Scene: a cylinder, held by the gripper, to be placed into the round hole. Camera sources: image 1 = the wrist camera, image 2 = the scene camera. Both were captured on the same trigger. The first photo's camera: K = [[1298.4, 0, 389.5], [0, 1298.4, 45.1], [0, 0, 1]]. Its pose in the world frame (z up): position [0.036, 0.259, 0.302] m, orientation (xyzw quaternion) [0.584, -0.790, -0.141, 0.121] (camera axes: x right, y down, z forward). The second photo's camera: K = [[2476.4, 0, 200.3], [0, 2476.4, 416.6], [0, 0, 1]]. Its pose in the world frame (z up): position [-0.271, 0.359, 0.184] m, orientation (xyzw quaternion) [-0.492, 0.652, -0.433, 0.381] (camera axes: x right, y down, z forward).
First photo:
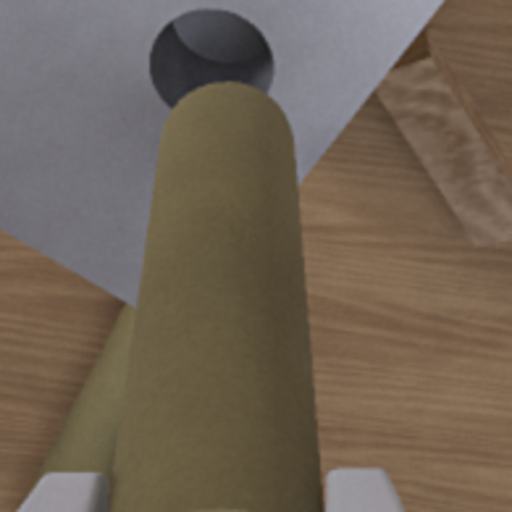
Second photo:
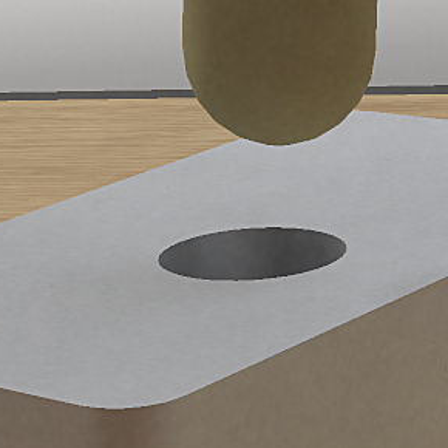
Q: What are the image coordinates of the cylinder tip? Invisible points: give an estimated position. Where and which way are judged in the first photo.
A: (228, 121)
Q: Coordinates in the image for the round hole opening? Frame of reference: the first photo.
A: (211, 67)
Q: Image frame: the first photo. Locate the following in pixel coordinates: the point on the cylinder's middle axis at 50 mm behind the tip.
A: (222, 305)
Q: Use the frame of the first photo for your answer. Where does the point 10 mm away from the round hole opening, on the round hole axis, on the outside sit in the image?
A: (205, 92)
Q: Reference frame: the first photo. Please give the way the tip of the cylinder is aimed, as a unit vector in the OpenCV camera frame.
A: [-0.10, -0.36, 0.93]
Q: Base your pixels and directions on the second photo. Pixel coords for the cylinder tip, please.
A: (277, 141)
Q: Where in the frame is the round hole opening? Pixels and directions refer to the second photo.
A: (252, 253)
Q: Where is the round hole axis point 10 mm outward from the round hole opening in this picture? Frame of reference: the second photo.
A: (245, 158)
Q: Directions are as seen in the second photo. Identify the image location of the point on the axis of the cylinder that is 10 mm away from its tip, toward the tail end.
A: (279, 42)
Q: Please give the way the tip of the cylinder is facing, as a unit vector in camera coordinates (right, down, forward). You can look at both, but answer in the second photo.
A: [0.00, 0.94, 0.34]
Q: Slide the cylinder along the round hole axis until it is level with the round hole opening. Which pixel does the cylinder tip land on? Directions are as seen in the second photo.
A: (285, 261)
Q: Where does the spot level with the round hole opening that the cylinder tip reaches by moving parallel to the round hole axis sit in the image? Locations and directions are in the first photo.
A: (235, 88)
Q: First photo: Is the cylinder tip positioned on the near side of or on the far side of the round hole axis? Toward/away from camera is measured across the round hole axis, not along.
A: far side
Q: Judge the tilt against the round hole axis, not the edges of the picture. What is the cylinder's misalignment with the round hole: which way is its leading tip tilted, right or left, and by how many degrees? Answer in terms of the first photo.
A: Left, 4 degrees
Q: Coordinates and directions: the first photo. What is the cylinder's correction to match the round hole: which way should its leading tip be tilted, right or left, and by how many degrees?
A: Right, 4 degrees
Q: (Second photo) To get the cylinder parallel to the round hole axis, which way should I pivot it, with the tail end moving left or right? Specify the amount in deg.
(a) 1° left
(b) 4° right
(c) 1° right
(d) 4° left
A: d
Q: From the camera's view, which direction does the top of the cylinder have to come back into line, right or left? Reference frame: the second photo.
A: Left
